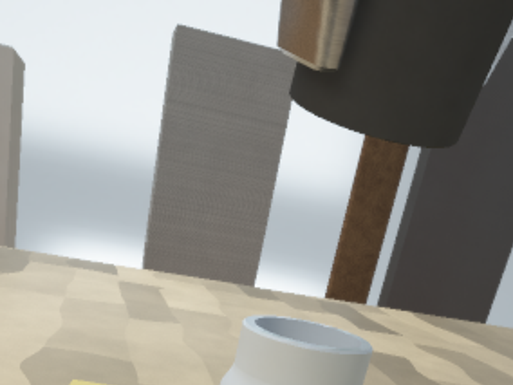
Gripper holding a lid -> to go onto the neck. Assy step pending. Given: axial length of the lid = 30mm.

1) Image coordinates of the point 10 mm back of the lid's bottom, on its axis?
(391,62)
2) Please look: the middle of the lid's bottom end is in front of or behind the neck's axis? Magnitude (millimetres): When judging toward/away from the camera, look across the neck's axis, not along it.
Can't tell exactly from this view: somewhere between 3.0 mm in front and 7.0 mm behind. A closer look or another angle would help.
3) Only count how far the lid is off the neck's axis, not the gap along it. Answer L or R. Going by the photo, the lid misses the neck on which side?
R
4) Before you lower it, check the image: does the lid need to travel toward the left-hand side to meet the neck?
Yes
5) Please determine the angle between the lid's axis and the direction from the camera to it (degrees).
79
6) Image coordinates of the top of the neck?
(307,331)
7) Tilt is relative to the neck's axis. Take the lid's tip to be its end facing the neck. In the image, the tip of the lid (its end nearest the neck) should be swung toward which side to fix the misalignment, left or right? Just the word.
right
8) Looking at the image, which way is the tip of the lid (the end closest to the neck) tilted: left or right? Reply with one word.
left
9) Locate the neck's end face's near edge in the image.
(304,344)
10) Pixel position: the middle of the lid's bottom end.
(372,115)
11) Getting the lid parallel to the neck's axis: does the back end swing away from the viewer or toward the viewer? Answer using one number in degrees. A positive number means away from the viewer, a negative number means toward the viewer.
19
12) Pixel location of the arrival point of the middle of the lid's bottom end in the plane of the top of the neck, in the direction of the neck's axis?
(317,335)
